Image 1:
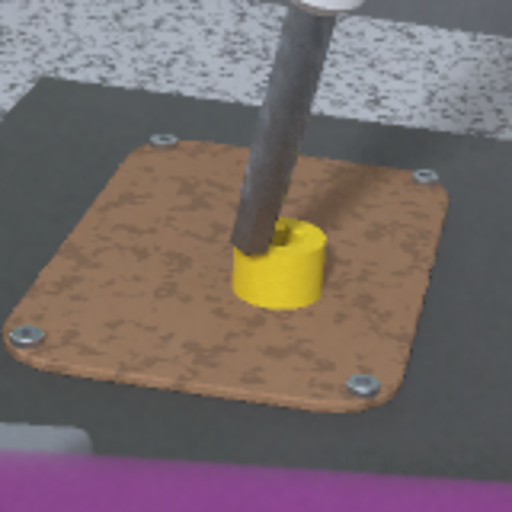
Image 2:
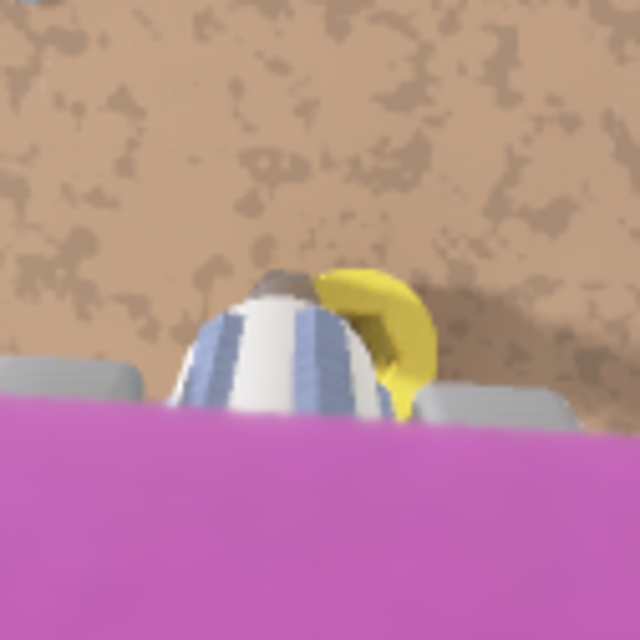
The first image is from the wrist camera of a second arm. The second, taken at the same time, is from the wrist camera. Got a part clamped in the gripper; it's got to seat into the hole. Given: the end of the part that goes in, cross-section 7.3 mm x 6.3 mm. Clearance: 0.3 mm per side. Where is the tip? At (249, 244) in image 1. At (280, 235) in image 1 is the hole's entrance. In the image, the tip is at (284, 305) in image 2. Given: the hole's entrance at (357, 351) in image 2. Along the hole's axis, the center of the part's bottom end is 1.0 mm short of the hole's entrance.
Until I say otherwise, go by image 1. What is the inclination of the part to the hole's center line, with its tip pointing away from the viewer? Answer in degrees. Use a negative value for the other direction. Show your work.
If it were straight, the part would be seen about 66° from end-on
It's seen about 52° from end-on
Its back end leans 66 - 52 = 14° toward the viewer, so its tip points away from the viewer
Answer: +14
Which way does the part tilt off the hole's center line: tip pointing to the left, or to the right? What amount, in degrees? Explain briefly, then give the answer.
Tip at (249, 244)
30 mm back along its center line: (291, 89)
If it were straight, that would be at (259, 62)
The difference has a component of 33.7 px to the right
At about 6.68 px/mm, that's 33.7 / 6.68 = 5.0 mm
Its back end leans asin(5.0 / 30) = 10° that way, so its tip points to the left
Answer: Left, 10°
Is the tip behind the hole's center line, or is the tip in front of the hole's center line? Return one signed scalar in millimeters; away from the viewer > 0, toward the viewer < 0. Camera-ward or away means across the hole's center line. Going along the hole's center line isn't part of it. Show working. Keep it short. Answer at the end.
Image 1: tip at (249, 244), hole at (280, 235)
Image 2: tip at (284, 305), hole at (357, 351)
Let g be the gap along the axis, d the offset away from image 1's camera, and s the offset to the right in image 1
s ≈ -4.9 mm
In image 1 it looks -1.7 mm out along the axis: 0.91 g + 0.41 d = -1.7
In image 2 it looks -5.6 mm out along the axis: 0.25 g + 0.97 d - 0.07 s = -5.6
Solving: g = 1.0 mm, d = -6.4 mm
Answer: -6.4
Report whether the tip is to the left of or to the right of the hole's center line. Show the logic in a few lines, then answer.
Tip at (249, 244), hole at (280, 235)
Gap along the axis ≈ 1.0 mm
Pushed straight in, it lands at (249, 249)
Its miss has a component of 29.8 px to the left
Scale that way ≈ 6.13 px/mm
Offset = 29.8 / 6.13 = 4.9 mm
Answer: Left
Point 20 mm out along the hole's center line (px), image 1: (287, 119)
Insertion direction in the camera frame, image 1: [-0.10, 0.83, 0.54]
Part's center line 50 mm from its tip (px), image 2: (277, 399)
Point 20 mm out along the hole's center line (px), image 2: (416, 340)
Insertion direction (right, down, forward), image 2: [-0.17, 0.01, 0.99]
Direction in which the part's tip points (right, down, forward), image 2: [0.05, -0.19, 0.98]
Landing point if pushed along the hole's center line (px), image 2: (281, 305)
